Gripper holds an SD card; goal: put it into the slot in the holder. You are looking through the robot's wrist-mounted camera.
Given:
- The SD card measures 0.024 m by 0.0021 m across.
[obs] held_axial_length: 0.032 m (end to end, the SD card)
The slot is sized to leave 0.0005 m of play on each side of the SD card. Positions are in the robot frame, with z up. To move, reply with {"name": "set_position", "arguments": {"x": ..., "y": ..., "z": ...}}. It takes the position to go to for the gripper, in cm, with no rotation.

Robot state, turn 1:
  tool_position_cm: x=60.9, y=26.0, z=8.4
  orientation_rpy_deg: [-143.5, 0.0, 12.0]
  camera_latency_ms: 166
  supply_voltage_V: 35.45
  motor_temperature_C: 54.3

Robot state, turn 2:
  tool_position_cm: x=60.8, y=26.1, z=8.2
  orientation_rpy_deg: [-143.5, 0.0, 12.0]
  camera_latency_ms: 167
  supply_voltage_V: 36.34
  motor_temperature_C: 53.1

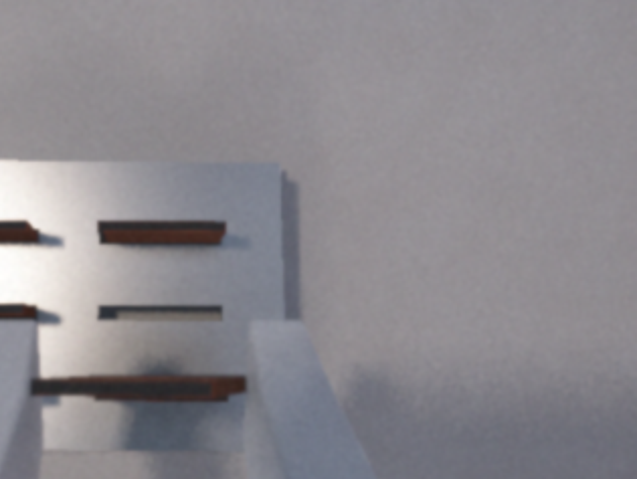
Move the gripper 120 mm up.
{"name": "set_position", "arguments": {"x": 60.8, "y": 26.1, "z": 20.2}}
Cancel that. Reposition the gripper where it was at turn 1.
{"name": "set_position", "arguments": {"x": 60.9, "y": 26.0, "z": 8.4}}
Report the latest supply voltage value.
36.34 V
